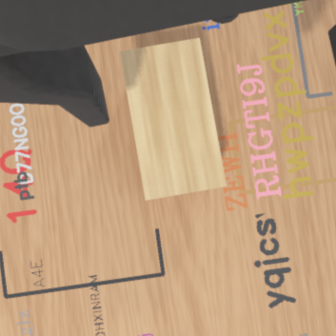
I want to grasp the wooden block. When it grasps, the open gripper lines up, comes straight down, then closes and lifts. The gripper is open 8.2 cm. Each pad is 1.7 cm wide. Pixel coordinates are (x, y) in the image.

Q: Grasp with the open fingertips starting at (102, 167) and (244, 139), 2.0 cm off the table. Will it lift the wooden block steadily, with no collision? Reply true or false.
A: true
